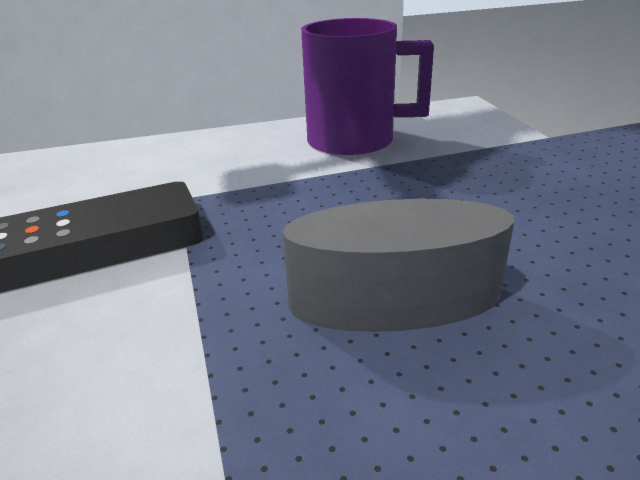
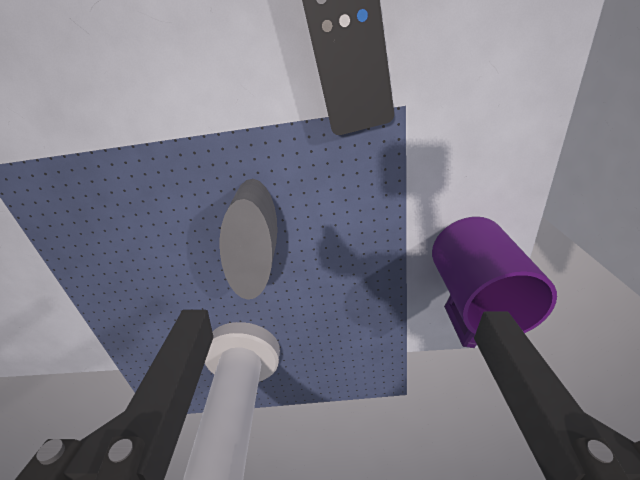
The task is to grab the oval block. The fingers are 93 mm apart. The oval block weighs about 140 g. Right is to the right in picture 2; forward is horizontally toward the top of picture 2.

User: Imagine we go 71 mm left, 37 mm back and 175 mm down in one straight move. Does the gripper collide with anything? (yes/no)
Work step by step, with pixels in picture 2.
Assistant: Path of the gripper's tip: (345, 325) to (245, 204)
Height above the table: 203 mm to 28 mm
Nothing is in the way.
Answer: no
